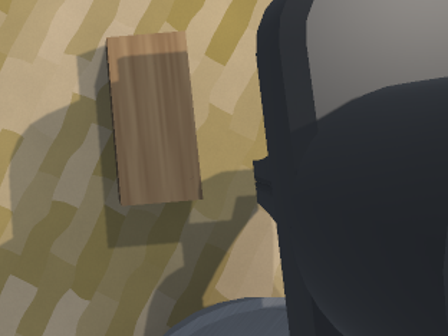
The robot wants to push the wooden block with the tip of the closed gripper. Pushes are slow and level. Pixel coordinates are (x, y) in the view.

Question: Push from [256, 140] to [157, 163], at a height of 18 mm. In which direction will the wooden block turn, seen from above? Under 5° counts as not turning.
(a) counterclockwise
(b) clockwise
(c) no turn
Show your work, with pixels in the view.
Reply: In the view, it goes mostly left.
The center of mass is at [151, 117].
The push's line passes below the center of mass.
Pushing left, below the center of mass, turns it clockwise.
Answer: b
